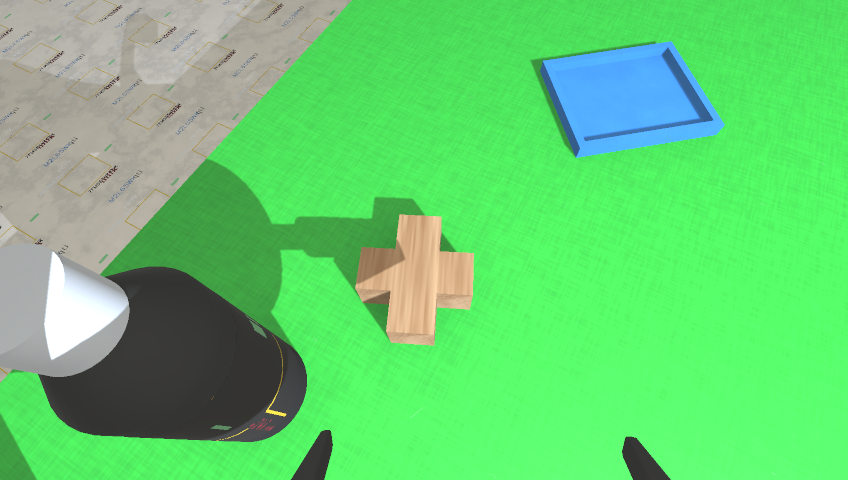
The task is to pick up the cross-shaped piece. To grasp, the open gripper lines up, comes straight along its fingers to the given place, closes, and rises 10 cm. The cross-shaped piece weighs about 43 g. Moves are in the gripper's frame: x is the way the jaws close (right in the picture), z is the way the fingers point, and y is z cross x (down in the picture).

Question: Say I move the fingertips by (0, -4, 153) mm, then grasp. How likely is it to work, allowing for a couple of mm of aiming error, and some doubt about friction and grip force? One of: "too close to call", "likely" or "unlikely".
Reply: too close to call
